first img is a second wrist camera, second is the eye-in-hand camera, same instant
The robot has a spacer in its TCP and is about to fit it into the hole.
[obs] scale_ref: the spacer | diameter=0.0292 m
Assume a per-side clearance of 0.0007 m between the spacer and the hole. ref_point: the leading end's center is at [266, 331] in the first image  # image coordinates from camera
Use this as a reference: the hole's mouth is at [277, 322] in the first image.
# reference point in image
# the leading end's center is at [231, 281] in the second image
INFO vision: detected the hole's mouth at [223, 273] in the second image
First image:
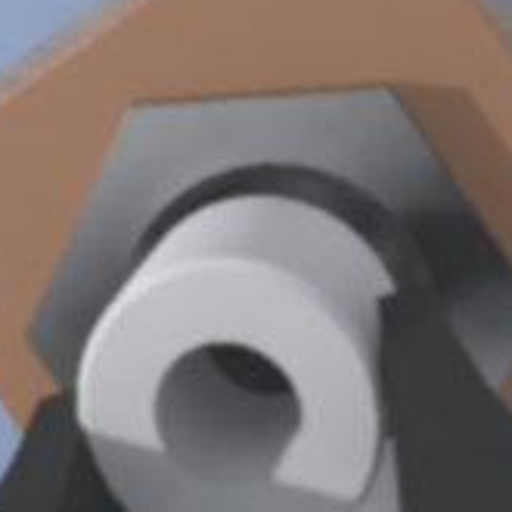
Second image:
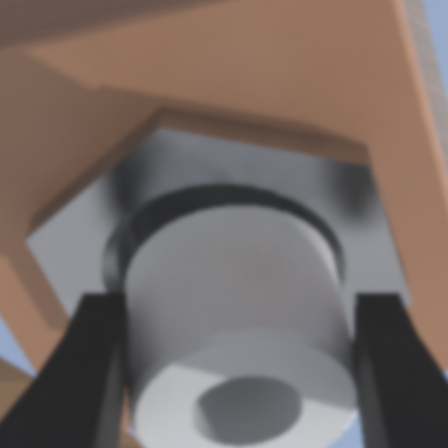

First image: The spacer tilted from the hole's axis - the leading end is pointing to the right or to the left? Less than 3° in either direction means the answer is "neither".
right
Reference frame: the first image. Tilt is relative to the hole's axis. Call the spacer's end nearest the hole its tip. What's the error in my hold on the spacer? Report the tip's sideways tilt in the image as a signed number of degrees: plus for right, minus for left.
5°
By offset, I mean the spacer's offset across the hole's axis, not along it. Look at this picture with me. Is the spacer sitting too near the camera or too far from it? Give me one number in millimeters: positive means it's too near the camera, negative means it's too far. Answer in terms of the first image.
-0.7 mm
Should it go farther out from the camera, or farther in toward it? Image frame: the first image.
Farther in toward the camera, 0.7 mm.
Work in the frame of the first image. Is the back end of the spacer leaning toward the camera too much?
No
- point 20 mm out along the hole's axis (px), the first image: [262, 395]
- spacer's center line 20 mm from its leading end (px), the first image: [229, 412]
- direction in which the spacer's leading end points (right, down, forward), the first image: [0.18, -0.10, 0.98]
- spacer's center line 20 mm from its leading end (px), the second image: [246, 406]
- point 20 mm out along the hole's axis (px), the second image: [221, 395]
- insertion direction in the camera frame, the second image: [0.00, -0.55, 0.84]
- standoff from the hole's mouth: 1.6 mm
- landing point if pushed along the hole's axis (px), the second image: [231, 272]
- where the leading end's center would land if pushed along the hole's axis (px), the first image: [267, 326]
